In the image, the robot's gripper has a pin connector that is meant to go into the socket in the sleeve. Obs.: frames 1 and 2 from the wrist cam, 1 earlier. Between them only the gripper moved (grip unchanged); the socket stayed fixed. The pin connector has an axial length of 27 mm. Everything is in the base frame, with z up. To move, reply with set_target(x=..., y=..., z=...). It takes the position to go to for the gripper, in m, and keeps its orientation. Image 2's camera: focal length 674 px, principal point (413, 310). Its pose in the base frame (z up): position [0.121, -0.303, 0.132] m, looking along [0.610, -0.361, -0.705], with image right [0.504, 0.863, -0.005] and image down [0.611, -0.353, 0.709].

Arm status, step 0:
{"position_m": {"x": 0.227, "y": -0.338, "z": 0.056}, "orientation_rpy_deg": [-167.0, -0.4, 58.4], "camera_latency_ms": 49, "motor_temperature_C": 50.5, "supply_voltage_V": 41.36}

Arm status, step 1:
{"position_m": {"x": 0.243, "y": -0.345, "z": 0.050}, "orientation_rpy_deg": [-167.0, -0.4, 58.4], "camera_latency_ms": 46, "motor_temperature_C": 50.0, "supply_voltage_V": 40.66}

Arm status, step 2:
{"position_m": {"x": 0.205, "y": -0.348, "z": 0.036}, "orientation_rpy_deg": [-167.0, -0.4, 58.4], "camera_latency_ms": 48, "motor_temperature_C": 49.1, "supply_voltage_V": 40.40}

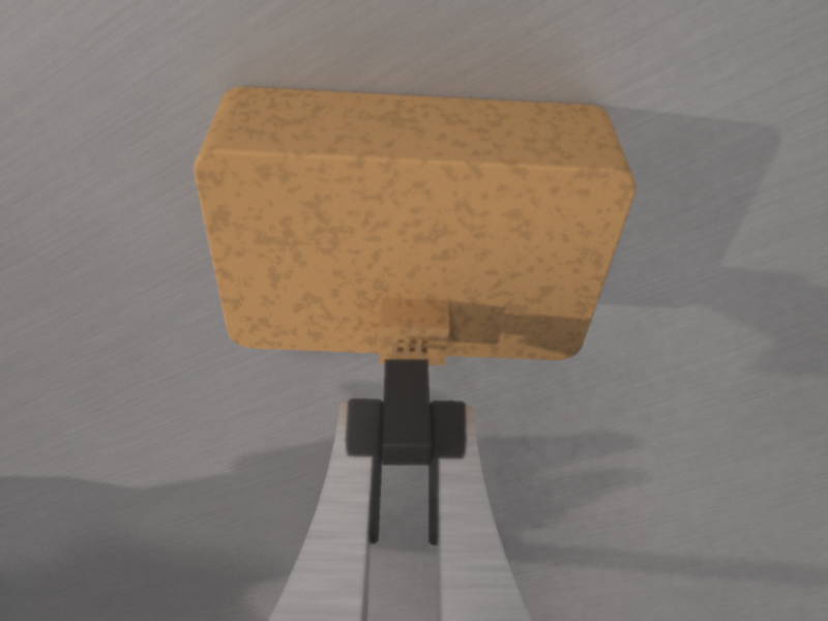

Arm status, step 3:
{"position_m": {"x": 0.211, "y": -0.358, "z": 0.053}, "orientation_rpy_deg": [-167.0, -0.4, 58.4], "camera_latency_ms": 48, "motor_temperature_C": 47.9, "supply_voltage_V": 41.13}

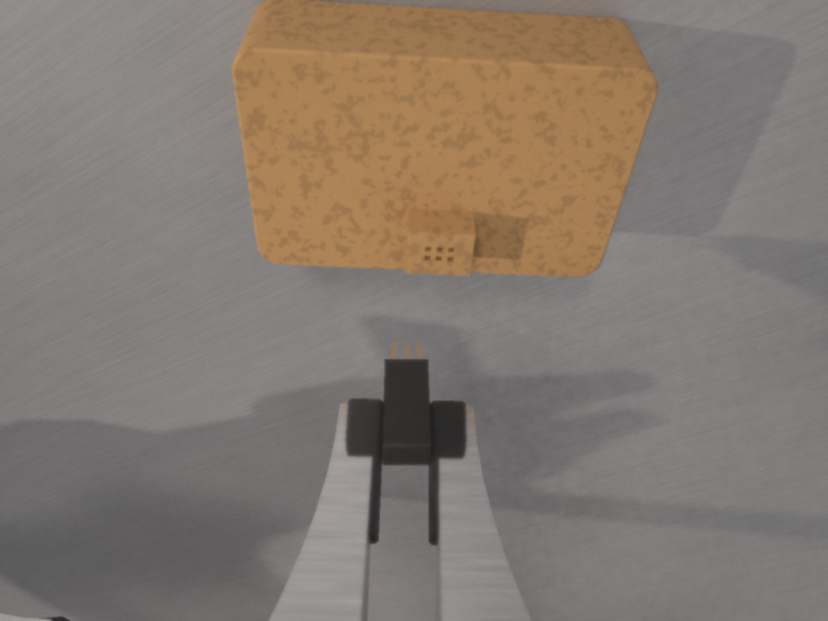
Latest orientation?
[-167.0, -0.4, 58.4]
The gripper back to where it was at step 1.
set_target(x=0.243, y=-0.345, z=0.050)
